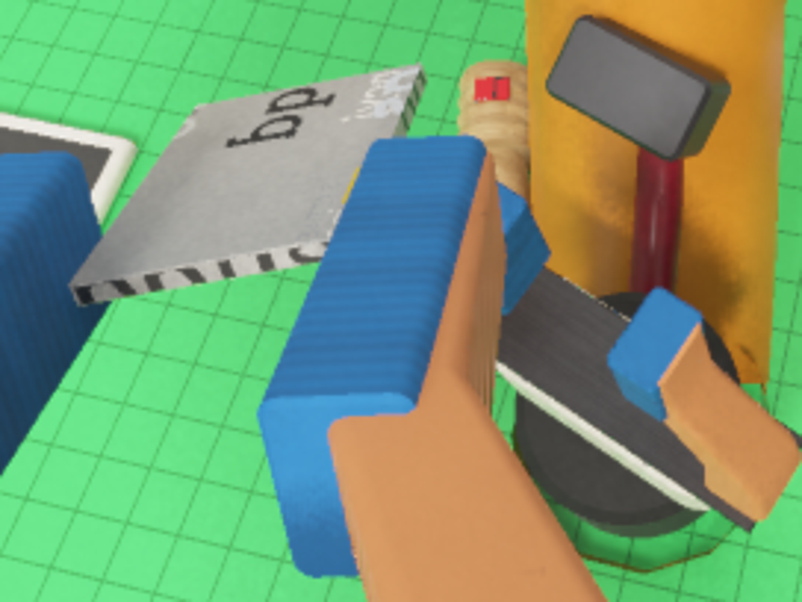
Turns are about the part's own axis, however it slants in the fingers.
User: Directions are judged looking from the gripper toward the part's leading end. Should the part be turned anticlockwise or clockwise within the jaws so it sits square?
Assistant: clockwise
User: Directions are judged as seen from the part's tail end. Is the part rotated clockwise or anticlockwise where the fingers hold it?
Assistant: anticlockwise
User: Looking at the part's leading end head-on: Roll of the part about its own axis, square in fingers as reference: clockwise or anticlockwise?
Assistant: clockwise
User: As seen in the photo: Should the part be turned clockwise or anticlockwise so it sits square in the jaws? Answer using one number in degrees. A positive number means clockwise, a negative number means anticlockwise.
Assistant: +9
